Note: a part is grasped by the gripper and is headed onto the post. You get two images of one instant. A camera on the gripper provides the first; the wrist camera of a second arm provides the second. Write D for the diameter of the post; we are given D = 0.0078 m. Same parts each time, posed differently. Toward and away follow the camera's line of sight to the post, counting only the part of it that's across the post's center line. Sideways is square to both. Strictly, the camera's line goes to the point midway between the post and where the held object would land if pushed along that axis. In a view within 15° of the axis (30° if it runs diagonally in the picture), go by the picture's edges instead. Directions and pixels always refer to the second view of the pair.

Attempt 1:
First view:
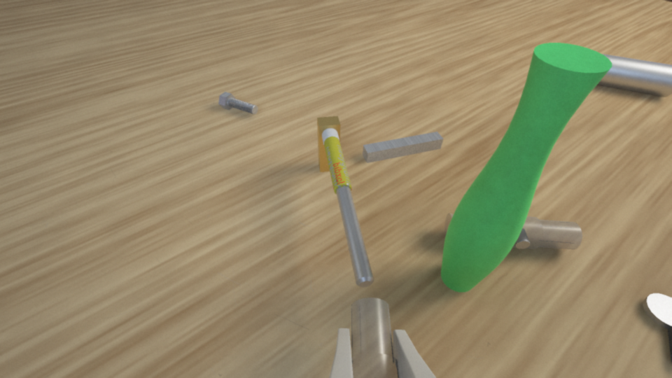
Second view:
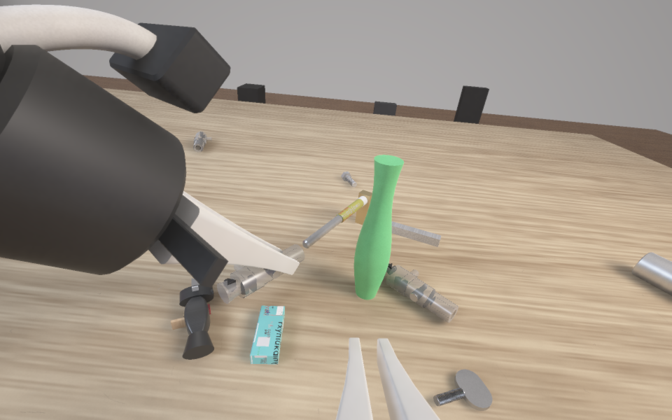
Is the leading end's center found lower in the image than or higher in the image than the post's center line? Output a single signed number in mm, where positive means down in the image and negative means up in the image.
1.6
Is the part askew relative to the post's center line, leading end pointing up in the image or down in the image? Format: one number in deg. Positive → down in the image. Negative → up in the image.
8
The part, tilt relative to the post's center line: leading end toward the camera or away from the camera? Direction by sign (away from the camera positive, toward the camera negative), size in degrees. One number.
-6
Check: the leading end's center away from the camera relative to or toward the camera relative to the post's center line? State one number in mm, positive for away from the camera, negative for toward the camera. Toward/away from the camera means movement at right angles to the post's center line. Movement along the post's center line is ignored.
2.0
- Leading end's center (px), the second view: [298, 252]
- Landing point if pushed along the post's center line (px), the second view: [304, 247]
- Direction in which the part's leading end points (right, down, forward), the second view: [0.67, -0.32, 0.67]

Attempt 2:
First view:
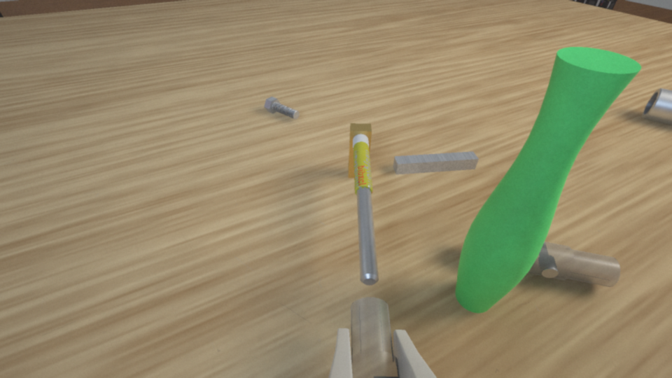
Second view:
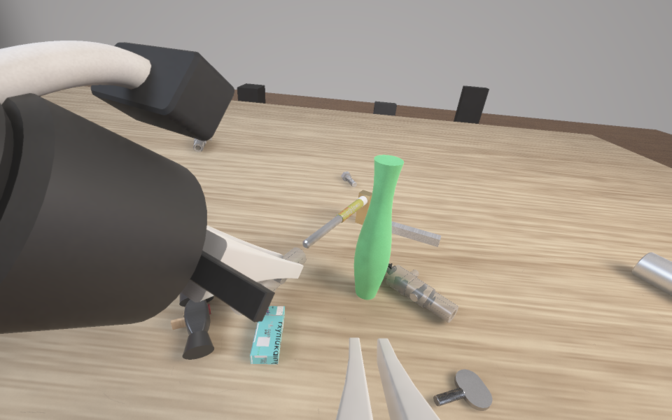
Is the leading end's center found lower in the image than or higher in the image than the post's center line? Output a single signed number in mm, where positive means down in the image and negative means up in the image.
3.7
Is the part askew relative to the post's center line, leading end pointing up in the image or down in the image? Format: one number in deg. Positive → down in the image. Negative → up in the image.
0
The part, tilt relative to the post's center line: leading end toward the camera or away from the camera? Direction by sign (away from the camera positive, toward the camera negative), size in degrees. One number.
0
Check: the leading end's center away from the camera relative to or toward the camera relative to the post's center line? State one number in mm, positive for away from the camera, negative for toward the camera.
4.8
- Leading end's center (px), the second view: [299, 255]
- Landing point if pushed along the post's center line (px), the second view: [304, 250]
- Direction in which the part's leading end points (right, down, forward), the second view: [0.53, -0.38, 0.75]
